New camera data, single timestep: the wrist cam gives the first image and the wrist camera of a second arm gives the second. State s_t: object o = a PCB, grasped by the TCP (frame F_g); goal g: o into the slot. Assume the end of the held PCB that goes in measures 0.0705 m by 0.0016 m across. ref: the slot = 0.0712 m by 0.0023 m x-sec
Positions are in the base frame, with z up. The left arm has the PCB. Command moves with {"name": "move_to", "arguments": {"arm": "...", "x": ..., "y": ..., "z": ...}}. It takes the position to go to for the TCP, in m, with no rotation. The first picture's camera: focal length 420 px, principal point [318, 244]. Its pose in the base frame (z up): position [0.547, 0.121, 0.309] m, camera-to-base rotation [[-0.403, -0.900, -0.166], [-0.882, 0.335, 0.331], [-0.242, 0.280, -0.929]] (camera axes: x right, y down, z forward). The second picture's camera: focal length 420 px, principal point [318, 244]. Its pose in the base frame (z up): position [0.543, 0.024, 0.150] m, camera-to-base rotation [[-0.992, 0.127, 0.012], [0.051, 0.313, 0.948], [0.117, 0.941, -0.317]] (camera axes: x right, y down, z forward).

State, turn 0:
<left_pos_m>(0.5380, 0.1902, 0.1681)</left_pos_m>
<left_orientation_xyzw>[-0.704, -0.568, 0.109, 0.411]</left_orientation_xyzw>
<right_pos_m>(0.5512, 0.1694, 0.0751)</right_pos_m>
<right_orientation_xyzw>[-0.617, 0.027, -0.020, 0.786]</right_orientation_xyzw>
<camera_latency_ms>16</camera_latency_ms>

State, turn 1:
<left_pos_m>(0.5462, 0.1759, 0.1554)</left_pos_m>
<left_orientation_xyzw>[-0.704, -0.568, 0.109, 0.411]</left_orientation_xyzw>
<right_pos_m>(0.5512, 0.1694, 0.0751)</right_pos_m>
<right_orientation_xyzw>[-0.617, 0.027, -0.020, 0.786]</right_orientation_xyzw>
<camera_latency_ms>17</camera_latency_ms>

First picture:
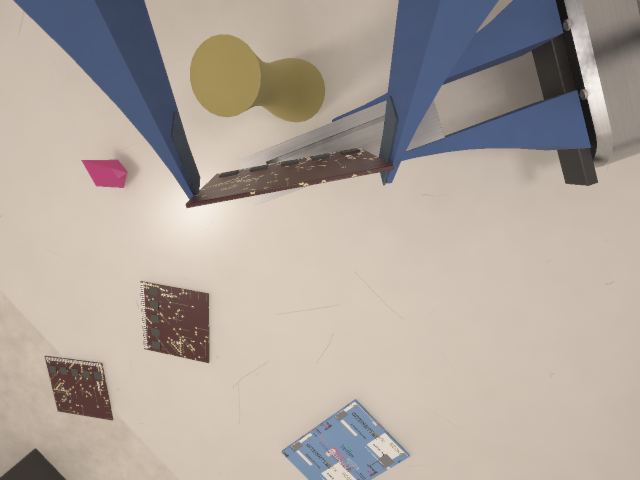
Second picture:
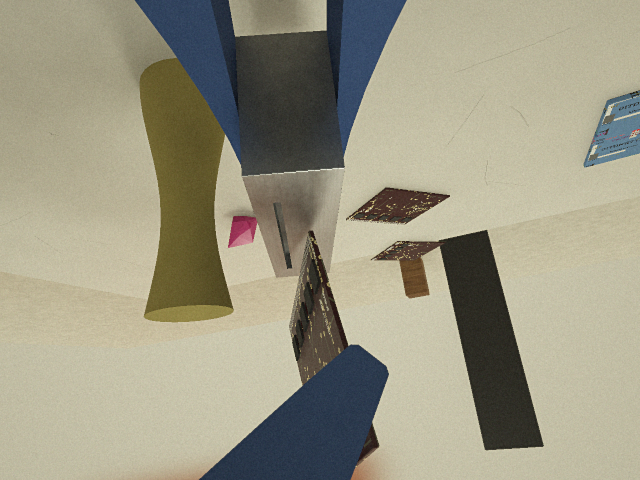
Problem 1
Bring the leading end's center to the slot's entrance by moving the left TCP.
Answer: {"name": "move_to", "arguments": {"arm": "left", "x": 0.5483, "y": 0.1561, "z": 0.1434}}

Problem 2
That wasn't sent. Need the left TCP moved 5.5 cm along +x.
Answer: {"name": "move_to", "arguments": {"arm": "left", "x": 0.6012, "y": 0.1759, "z": 0.1554}}

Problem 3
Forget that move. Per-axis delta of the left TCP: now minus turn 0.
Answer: (0.0082, -0.0143, -0.0127)
